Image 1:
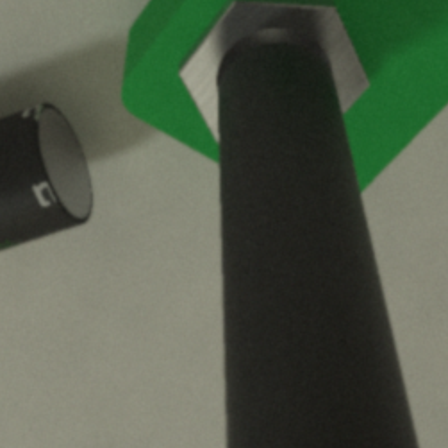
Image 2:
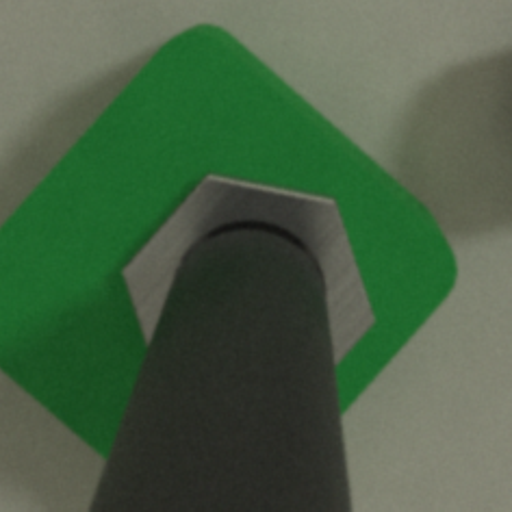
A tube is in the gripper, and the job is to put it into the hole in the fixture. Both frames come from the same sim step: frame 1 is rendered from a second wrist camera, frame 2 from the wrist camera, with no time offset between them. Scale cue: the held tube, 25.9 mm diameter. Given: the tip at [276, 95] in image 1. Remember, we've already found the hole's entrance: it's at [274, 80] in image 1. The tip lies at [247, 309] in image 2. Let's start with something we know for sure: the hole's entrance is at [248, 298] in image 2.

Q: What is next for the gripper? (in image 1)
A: It's lined up and straight, so slide it straight in.
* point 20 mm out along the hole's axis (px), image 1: [281, 129]
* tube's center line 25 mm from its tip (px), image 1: [284, 162]
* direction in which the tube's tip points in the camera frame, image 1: [0.03, -0.53, 0.85]
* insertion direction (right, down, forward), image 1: [0.02, -0.53, 0.85]
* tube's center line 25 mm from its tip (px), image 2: [241, 362]
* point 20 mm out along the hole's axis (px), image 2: [243, 336]
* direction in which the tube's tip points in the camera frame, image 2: [-0.04, -0.02, 1.00]
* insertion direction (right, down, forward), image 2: [-0.04, -0.02, 1.00]
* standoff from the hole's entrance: 6 mm
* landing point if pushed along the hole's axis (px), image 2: [248, 298]
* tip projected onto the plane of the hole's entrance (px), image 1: [274, 80]
